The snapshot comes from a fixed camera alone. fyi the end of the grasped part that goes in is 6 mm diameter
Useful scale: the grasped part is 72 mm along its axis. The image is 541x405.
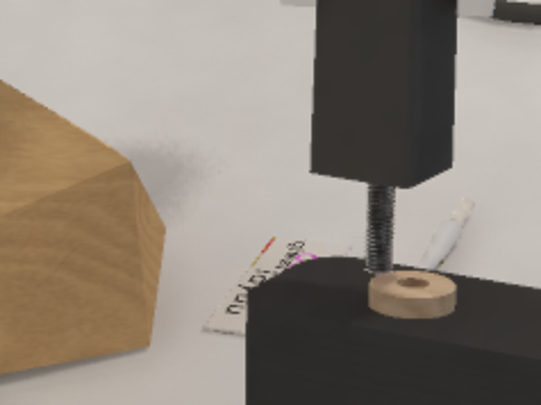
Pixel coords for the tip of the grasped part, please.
[378, 270]

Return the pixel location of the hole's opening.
[413, 283]

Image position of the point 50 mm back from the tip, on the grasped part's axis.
[387, 28]

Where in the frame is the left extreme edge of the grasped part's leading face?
[364, 269]

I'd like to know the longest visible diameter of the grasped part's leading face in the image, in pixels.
28 px

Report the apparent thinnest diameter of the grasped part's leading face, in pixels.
8 px

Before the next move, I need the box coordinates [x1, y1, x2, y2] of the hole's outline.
[396, 278, 429, 288]

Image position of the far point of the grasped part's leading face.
[378, 266]

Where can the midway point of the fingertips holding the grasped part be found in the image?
[388, 4]

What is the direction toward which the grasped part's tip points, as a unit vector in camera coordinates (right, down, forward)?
[-0.06, 0.93, 0.37]

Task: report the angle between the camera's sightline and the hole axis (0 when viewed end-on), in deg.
73°

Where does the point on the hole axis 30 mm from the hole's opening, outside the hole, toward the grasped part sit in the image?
[419, 141]

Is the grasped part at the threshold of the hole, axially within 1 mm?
no

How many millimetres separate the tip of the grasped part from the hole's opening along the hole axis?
2.9 mm

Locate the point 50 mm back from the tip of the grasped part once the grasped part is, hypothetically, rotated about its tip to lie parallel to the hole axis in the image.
[387, 28]

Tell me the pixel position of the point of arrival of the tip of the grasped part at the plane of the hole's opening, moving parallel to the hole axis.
[377, 283]

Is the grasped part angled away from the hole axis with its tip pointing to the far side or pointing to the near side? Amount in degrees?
0°

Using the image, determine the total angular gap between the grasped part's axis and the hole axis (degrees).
0°
